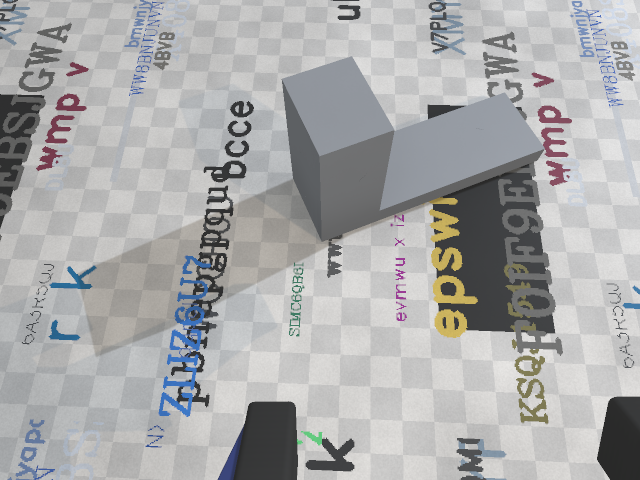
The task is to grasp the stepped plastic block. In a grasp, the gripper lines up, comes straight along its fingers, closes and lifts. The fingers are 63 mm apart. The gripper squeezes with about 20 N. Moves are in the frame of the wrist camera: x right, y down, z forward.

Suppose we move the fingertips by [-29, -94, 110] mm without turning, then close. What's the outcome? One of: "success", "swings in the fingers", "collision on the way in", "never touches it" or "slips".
success
